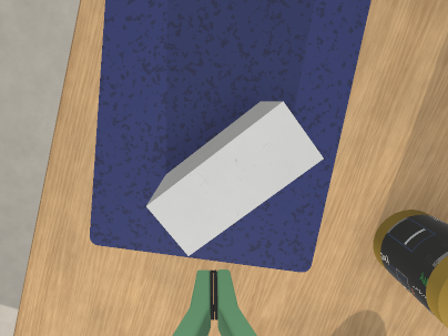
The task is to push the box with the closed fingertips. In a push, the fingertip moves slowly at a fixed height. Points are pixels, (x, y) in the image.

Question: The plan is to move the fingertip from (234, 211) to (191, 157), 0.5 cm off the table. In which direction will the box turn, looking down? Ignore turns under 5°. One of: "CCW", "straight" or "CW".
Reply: CW
